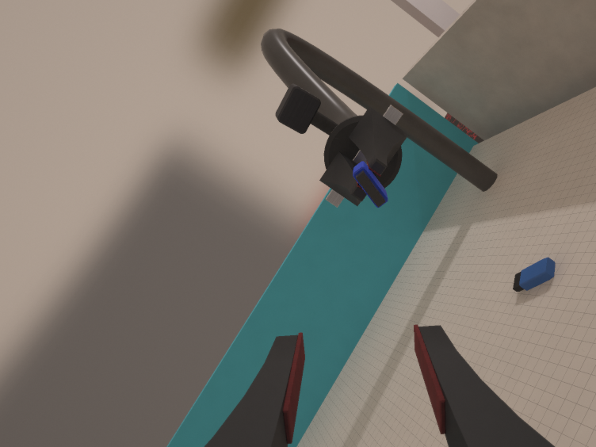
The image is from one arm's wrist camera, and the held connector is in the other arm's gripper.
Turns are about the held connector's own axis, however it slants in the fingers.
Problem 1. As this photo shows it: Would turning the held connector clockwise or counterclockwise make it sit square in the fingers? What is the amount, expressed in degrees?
counterclockwise, 18°
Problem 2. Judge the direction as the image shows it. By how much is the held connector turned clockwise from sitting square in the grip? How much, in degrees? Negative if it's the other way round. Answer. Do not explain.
18
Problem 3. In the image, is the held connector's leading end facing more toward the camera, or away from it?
toward
